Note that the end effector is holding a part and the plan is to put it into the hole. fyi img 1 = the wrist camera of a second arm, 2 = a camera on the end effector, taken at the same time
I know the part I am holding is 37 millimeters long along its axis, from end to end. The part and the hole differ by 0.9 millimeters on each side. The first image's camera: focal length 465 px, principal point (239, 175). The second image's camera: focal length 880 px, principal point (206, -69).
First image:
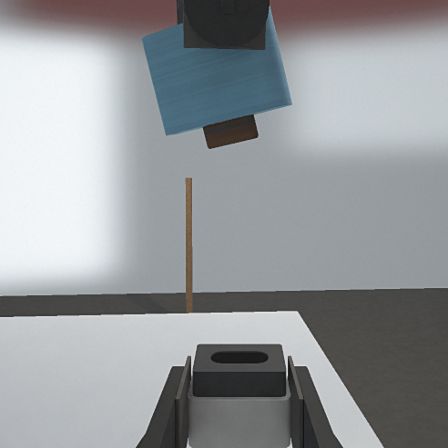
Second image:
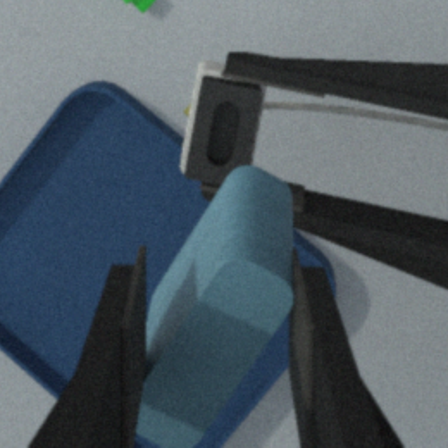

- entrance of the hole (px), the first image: (239, 356)
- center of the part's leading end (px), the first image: (233, 143)
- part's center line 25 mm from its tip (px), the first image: (213, 61)
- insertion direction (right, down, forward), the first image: [0.00, 0.99, 0.12]
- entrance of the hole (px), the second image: (223, 134)
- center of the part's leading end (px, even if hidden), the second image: (223, 229)
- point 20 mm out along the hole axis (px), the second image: (223, 154)
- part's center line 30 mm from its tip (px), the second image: (210, 331)
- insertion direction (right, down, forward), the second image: [0.01, -0.03, 1.00]
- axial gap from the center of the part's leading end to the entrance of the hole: 67.7 mm
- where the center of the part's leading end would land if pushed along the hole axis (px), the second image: (222, 141)
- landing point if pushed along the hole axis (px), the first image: (233, 356)
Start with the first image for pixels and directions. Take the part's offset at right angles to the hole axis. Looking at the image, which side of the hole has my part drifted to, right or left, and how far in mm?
Left, 1.9 mm
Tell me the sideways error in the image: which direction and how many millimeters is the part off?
Left, 1.9 mm
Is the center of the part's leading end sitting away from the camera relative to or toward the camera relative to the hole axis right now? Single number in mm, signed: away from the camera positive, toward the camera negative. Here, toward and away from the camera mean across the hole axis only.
0.1
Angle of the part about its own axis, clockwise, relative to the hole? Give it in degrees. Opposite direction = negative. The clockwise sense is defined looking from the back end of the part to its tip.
19
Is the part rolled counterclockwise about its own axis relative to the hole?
no
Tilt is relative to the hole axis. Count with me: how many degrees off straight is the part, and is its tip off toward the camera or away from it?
2 degrees, toward the camera.
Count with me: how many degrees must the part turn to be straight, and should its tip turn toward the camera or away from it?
2 degrees, away from the camera.
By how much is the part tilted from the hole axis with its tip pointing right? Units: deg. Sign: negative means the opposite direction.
14
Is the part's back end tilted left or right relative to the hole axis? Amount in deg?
left, 14°
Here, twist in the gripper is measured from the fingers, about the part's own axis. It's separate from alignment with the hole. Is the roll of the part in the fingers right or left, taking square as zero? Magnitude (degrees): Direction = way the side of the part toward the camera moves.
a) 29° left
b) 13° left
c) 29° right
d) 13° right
a
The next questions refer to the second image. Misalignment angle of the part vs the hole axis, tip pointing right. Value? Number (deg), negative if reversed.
4
